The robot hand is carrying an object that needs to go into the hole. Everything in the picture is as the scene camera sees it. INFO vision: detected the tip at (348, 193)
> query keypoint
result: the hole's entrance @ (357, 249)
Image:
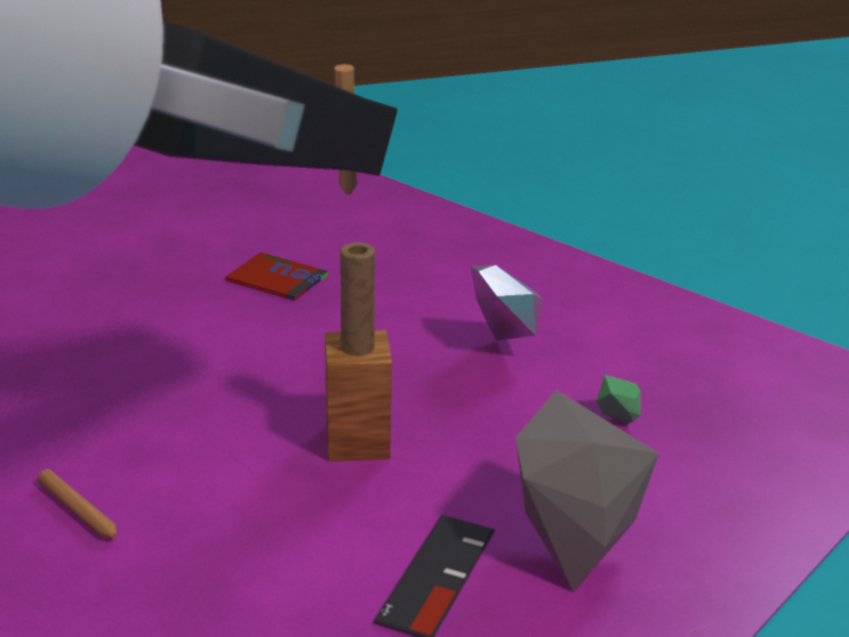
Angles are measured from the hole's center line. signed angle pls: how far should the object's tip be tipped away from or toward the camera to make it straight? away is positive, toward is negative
-2°

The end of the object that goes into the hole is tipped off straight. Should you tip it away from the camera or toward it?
toward

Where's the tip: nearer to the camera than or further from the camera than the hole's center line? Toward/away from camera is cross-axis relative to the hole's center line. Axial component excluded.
Nearer

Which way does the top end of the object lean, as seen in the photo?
Left

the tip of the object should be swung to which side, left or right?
left
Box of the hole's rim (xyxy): [347, 245, 367, 254]
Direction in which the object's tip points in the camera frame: [0.00, 0.85, 0.53]
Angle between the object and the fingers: 62 degrees
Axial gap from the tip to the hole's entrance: 19.6 mm
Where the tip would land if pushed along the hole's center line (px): (349, 254)
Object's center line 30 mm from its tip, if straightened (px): (348, 93)
